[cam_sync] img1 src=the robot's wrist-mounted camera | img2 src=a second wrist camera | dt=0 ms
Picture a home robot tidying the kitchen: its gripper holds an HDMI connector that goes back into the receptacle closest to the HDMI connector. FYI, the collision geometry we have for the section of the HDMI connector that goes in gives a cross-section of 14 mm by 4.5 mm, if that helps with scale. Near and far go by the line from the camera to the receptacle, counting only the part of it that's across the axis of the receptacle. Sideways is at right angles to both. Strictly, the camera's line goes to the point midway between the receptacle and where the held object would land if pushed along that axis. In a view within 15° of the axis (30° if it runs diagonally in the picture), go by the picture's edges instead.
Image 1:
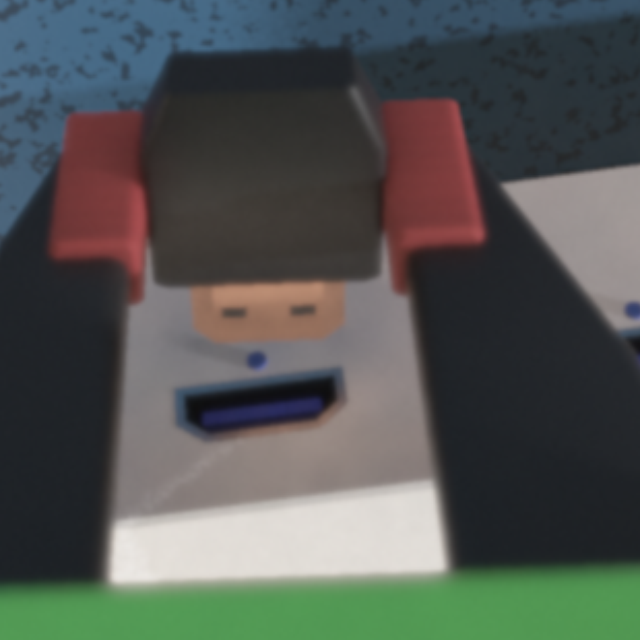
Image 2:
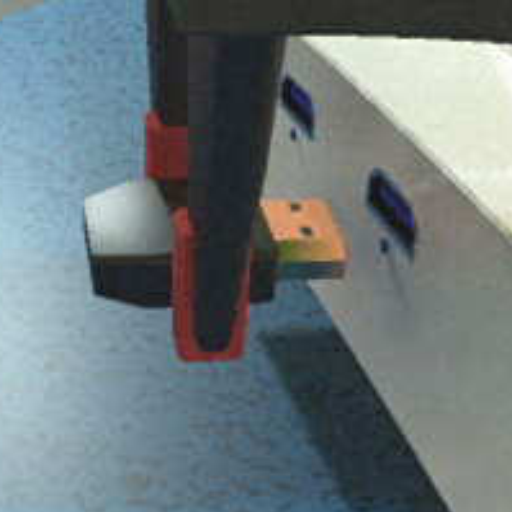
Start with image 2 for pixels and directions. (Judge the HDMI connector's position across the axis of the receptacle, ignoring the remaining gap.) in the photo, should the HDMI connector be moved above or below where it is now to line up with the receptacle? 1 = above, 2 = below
1
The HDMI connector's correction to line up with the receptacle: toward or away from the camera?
Toward
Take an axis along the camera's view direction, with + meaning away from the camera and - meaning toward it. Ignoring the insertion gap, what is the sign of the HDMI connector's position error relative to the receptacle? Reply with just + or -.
+
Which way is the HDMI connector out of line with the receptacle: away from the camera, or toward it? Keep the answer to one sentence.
It is out of line away from the camera.
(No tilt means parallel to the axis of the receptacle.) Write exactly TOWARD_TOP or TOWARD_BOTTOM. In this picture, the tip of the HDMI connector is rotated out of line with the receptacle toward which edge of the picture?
TOWARD_BOTTOM
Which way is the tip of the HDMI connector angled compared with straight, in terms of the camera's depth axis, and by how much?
Toward the camera, 5°
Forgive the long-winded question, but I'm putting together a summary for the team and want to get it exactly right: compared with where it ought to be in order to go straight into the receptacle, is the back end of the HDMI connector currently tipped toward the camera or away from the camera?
Away
